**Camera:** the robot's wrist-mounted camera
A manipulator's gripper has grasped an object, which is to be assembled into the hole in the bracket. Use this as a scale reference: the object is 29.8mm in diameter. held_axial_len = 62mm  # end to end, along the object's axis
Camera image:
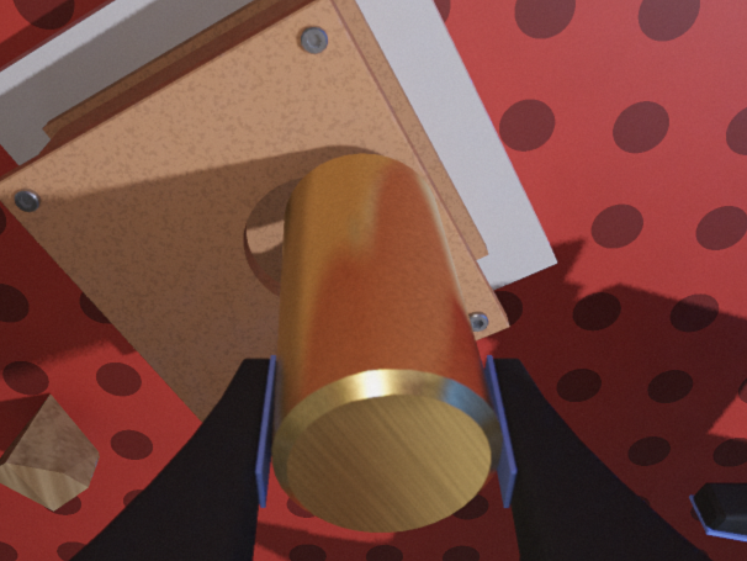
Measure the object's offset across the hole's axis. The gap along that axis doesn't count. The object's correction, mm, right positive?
-7.8 mm

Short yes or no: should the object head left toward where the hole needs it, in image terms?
Yes

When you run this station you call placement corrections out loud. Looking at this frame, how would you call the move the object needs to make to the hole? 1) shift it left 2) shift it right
1

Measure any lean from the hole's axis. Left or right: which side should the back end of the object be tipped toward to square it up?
Left

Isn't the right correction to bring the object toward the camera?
No
